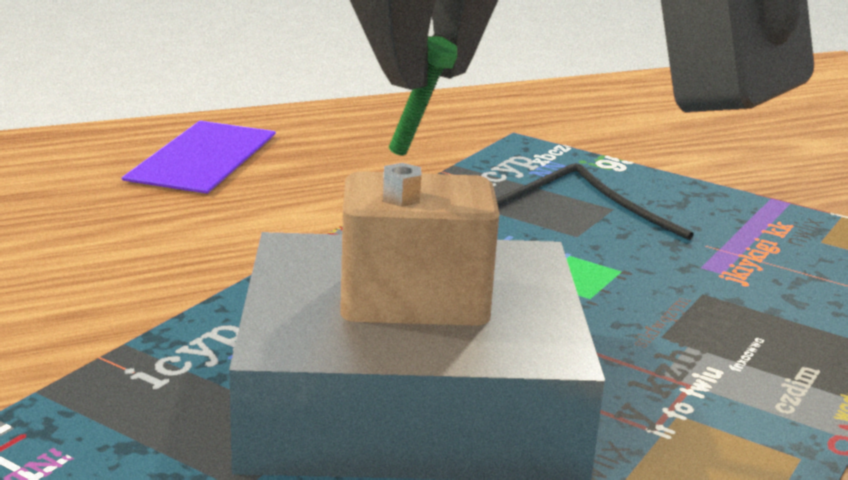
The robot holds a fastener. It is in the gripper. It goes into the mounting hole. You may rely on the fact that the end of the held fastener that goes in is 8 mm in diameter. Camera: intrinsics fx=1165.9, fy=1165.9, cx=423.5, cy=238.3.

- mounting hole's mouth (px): [402, 170]
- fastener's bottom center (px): [397, 150]
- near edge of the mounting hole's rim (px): [402, 174]
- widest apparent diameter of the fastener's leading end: 20 px
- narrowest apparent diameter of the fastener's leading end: 10 px
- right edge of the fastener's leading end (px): [407, 153]
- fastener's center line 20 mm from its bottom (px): [415, 107]
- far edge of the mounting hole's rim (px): [402, 166]
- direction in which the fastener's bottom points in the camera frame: [-0.35, 0.76, 0.55]
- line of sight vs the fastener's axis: 60 deg
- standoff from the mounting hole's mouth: 9.2 mm
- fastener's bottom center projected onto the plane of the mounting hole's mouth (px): [396, 172]

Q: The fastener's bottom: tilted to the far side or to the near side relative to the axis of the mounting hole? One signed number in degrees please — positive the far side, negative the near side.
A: +11

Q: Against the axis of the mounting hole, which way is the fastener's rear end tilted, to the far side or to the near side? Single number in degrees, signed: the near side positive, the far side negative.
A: +11

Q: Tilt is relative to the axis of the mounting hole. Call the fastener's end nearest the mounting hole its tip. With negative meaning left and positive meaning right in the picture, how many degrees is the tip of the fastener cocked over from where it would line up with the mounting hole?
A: -17°

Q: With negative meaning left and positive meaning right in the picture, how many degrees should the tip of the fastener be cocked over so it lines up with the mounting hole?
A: 17°

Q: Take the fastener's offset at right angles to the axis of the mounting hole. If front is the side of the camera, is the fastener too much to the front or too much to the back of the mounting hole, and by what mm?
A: Too much to the front, 2.5 mm.

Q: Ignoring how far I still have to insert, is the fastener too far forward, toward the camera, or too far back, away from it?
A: It's too far forward.
